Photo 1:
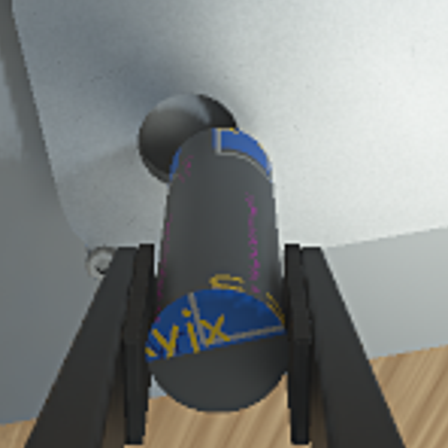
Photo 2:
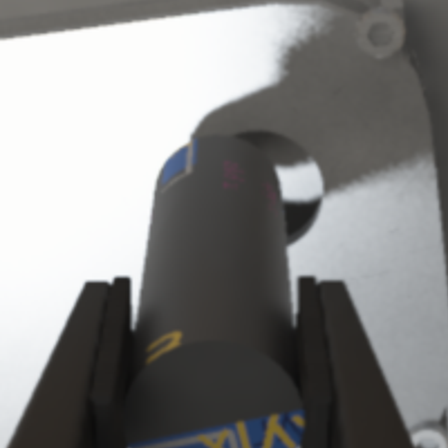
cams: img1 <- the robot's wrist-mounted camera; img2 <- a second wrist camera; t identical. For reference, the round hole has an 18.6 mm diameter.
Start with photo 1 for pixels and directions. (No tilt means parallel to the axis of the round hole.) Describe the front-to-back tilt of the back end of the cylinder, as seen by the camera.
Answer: Leaning toward the camera
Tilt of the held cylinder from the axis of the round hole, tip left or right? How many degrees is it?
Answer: 5 degrees right
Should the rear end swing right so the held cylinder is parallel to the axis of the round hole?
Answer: yes
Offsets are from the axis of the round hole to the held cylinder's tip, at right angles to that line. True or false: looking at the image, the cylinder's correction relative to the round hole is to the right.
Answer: False
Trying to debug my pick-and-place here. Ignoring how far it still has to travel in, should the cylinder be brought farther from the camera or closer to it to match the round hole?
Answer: Closer
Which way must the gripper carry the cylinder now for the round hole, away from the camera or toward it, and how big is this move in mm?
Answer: Toward the camera, 3 mm.
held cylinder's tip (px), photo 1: (221, 175)
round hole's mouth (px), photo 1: (189, 142)
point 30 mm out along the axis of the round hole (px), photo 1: (200, 217)
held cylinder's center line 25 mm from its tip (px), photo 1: (220, 235)
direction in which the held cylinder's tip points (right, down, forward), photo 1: [0.00, -0.40, 0.92]
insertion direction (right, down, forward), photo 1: [-0.09, -0.45, 0.89]
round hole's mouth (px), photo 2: (258, 192)
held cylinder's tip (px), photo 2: (217, 196)
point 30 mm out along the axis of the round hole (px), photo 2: (241, 267)
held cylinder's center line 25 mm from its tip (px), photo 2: (216, 272)
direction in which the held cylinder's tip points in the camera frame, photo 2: [0.00, -0.40, 0.92]
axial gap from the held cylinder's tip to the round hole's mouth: 10 mm
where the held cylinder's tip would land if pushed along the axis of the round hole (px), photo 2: (224, 175)
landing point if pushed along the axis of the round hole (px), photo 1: (216, 153)
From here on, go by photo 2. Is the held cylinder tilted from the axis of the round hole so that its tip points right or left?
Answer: left
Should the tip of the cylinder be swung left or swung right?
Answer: It should be swung right.
